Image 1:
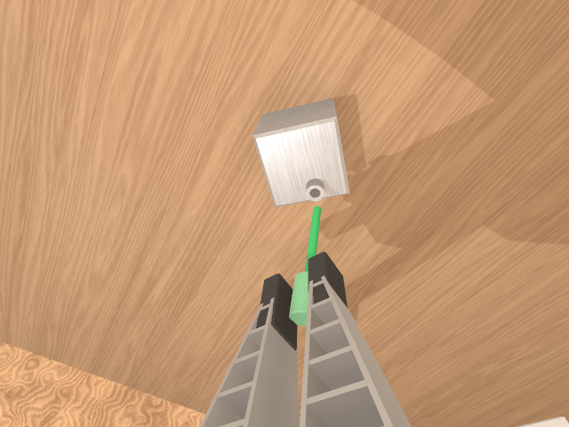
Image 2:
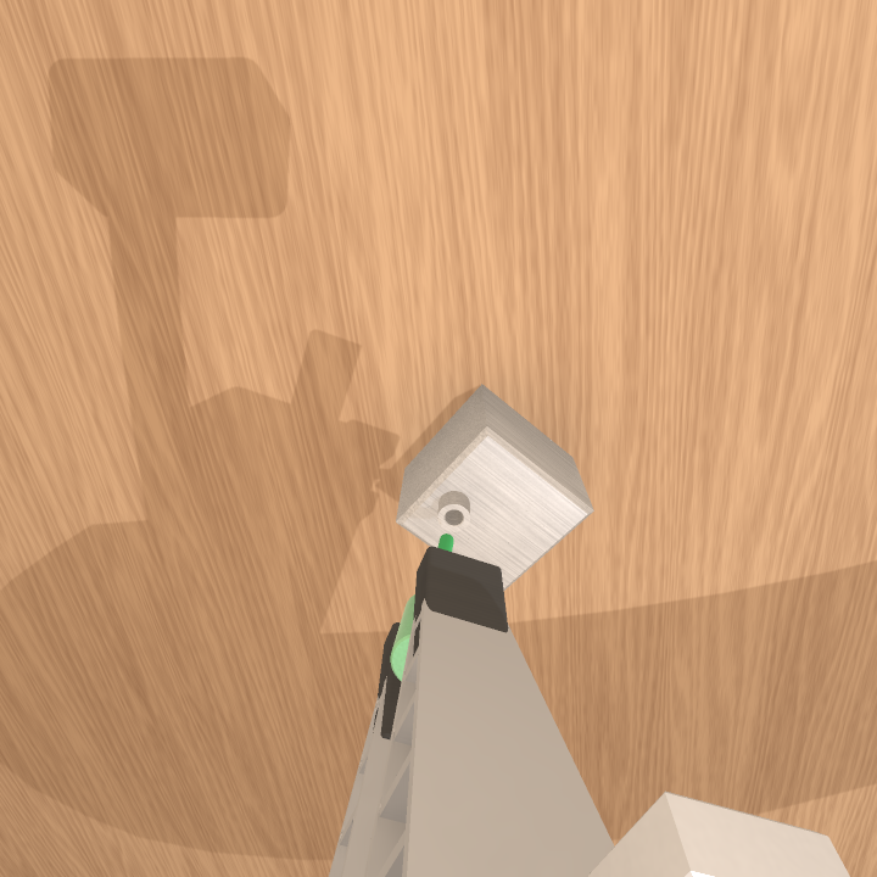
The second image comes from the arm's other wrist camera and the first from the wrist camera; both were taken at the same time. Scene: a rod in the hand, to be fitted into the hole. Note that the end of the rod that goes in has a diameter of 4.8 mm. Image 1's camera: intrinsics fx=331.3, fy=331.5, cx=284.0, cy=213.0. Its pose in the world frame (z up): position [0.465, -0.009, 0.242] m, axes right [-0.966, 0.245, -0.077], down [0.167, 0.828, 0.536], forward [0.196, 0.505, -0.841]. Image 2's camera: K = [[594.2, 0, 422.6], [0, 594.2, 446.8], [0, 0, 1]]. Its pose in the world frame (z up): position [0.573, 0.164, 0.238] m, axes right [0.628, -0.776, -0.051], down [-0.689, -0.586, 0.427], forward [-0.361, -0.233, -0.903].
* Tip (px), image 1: (317, 208)
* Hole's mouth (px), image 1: (315, 193)
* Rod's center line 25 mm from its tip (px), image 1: (313, 240)
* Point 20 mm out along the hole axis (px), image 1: (315, 210)
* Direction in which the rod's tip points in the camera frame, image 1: [0.15, -0.70, 0.70]
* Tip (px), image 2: (446, 540)
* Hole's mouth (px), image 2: (454, 518)
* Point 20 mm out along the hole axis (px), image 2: (453, 550)
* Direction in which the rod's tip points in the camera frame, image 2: [0.12, -0.22, 0.97]
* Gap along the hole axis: 15.0 mm
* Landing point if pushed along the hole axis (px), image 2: (447, 516)
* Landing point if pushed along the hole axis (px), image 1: (317, 196)
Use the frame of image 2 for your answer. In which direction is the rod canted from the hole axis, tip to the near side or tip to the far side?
Far side
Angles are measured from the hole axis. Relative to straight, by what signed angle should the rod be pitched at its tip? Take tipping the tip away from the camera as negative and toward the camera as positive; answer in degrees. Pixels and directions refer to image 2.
+13°
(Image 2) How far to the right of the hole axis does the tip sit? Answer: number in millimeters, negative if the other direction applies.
-2.4
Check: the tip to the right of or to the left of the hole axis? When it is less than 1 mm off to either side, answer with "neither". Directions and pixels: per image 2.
Left
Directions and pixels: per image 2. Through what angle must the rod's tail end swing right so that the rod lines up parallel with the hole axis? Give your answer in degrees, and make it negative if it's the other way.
4
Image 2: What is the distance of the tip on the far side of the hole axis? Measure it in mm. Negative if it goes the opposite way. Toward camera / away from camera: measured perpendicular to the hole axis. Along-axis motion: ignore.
-0.8
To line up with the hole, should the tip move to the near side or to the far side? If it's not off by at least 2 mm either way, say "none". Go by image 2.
none
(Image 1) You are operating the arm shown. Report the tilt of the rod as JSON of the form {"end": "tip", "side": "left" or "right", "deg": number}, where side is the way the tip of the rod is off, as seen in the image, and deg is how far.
{"end": "tip", "side": "right", "deg": 5}
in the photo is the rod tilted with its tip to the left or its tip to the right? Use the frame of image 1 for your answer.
right
